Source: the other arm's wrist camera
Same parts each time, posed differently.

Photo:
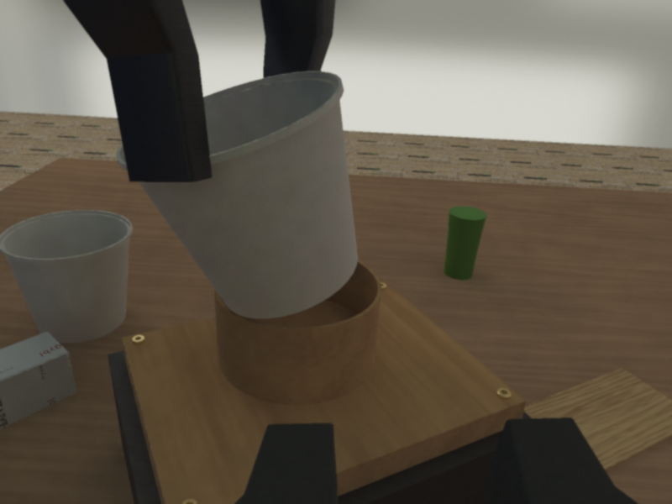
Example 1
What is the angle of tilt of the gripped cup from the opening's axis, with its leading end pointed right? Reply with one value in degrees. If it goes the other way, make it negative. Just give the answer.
18

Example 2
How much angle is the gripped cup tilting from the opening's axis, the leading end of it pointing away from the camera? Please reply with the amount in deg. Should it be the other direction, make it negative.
5

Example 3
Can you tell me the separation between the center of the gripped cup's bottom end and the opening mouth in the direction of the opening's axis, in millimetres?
8.1

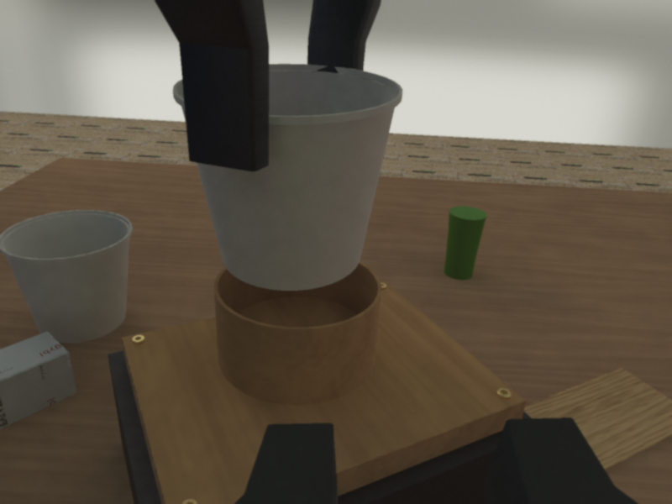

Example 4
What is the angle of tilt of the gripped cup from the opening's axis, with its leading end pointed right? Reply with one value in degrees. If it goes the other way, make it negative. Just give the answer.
1

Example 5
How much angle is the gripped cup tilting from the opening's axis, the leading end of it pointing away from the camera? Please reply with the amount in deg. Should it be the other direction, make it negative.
4

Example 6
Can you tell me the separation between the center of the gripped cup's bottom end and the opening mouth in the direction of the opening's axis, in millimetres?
12.5

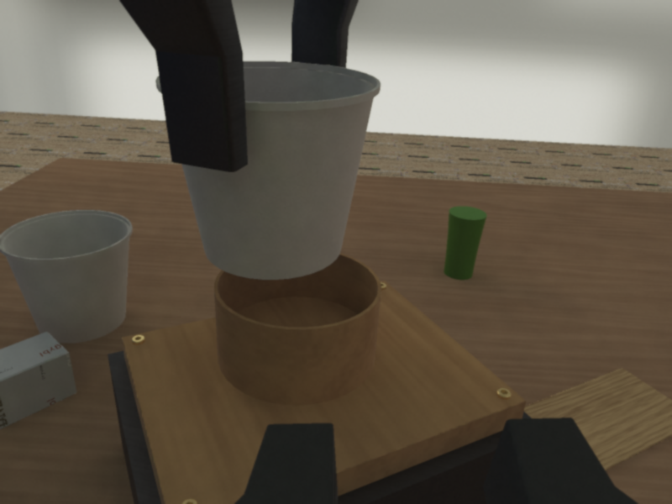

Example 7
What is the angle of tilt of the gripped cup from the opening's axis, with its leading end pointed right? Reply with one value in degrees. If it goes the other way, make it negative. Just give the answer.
1

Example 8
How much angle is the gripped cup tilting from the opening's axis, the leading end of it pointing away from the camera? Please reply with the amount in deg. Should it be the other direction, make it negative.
2

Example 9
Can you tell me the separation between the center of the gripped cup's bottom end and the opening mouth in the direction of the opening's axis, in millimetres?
13.4

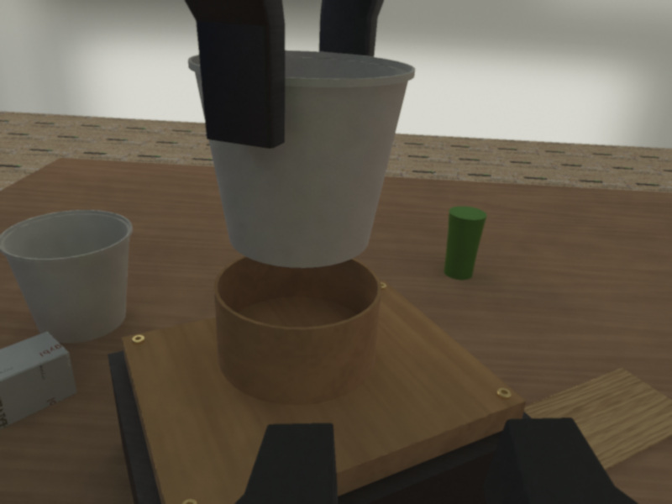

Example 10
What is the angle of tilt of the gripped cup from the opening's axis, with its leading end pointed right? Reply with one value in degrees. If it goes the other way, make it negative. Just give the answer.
0

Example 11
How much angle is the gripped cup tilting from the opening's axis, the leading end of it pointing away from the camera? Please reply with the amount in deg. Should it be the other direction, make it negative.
0

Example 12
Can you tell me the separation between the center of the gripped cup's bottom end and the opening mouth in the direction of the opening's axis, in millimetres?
18.7

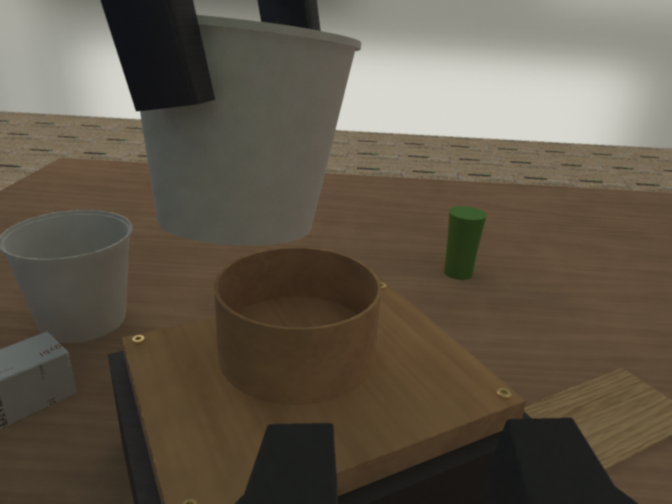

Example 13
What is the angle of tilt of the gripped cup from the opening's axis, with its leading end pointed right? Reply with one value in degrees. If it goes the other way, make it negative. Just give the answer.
-4

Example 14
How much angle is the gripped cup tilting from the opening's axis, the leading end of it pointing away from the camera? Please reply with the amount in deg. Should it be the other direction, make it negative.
-8

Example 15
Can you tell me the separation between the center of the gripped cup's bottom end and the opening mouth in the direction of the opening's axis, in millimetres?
27.7

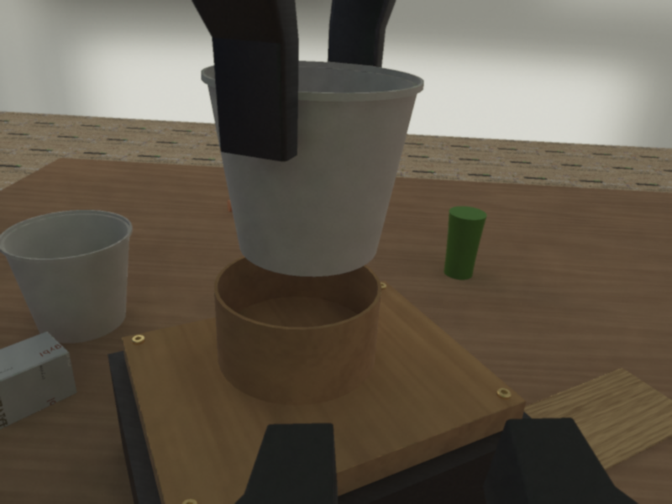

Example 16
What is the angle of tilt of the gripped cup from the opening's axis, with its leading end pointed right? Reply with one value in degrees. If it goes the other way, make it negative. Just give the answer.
0

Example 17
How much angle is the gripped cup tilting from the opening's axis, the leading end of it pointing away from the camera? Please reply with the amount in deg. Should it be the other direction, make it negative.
0

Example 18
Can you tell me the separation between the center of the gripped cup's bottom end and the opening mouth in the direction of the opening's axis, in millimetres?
15.2

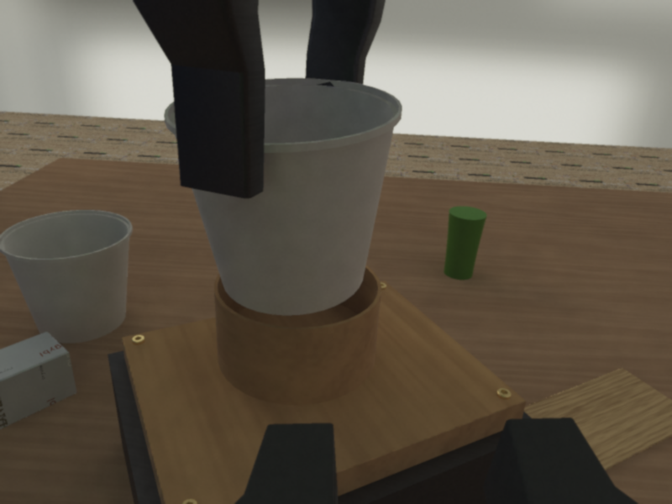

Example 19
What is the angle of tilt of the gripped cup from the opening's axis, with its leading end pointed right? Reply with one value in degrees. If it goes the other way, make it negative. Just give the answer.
3

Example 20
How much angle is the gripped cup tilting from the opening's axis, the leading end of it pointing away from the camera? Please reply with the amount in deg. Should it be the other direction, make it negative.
5

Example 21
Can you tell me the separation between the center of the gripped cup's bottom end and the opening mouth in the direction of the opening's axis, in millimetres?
8.3

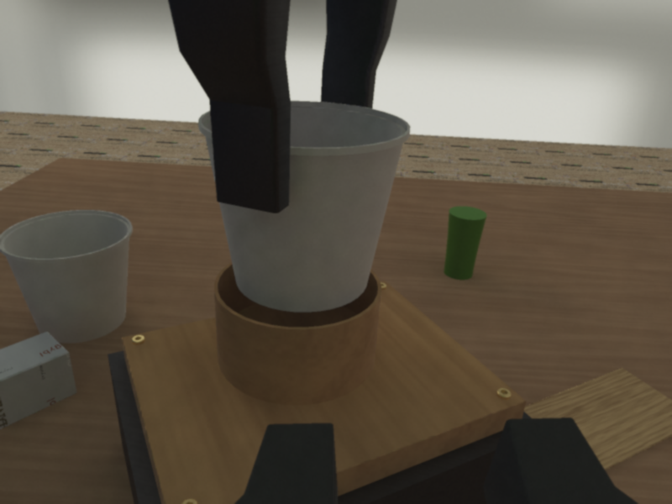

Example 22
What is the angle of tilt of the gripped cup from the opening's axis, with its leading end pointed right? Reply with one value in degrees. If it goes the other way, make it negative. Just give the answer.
0

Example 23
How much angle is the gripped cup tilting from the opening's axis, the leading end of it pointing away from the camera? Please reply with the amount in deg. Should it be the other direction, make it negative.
0

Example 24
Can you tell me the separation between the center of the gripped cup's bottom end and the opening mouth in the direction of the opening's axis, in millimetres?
0.2
